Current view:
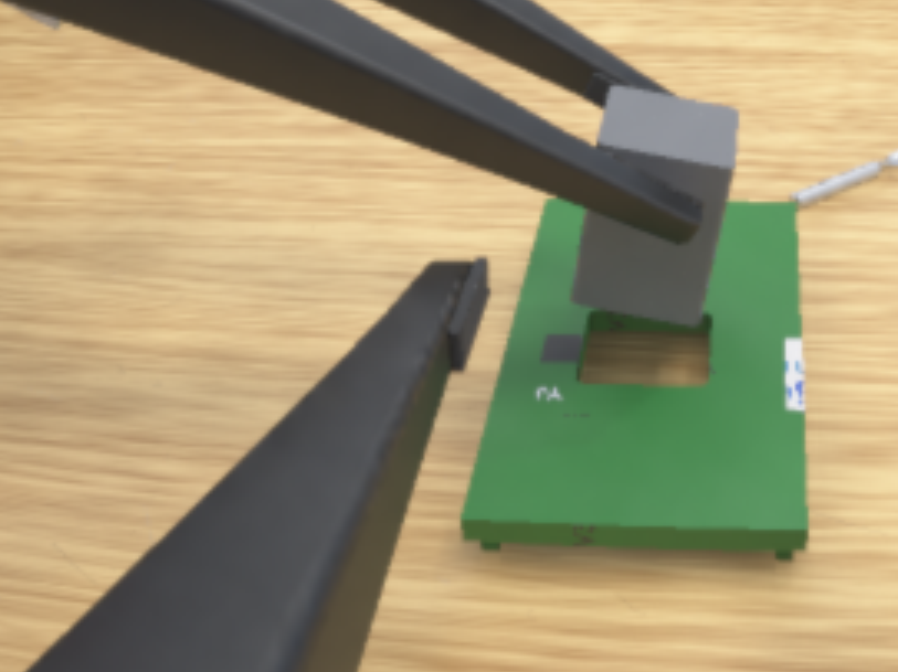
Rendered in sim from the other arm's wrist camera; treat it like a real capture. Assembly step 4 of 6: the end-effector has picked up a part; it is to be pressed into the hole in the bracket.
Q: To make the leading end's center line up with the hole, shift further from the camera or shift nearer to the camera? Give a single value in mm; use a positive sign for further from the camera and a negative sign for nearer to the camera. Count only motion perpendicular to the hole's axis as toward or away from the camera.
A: -4
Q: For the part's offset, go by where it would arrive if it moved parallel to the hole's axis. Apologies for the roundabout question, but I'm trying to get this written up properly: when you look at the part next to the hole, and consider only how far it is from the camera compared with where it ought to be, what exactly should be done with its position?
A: Move it closer to the camera
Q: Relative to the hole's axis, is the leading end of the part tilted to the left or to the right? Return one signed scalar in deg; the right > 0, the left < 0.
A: -11
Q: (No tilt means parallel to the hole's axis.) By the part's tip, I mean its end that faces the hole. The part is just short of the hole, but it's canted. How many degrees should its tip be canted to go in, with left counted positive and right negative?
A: -11°
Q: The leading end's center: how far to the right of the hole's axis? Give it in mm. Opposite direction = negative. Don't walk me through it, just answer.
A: -1
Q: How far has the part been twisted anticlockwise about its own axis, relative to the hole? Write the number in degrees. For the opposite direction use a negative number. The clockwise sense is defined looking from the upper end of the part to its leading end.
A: -1
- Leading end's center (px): (640, 280)
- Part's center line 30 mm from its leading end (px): (668, 138)
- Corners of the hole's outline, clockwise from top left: (588, 309), (712, 312), (708, 386), (574, 383)
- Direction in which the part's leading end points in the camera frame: [-0.17, 0.84, 0.51]
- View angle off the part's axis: 57 degrees
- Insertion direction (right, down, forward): [0.01, 0.87, 0.50]
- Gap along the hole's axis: 12 mm
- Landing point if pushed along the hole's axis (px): (642, 333)
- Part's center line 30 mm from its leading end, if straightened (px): (636, 134)
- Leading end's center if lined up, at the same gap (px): (644, 292)
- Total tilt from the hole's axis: 11 degrees
